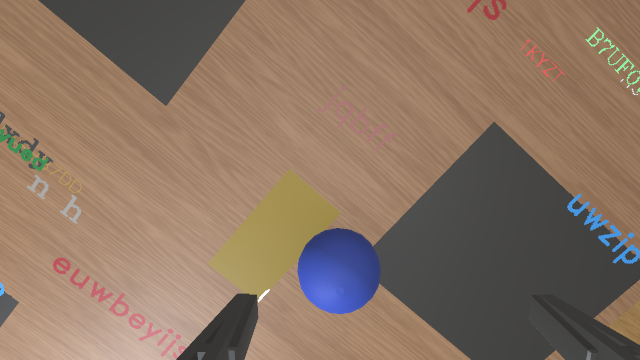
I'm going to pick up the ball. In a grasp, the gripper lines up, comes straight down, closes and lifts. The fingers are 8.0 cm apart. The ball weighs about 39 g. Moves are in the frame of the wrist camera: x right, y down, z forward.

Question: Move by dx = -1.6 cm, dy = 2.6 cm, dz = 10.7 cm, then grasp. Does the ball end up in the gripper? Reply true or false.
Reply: true

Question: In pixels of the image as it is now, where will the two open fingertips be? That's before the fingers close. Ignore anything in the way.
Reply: [261, 286] and [396, 286]

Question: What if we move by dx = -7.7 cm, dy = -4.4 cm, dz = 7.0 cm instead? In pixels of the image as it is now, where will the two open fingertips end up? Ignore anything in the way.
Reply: [126, 167] and [287, 166]

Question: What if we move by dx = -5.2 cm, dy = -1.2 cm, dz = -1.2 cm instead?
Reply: [54, 276] and [354, 277]
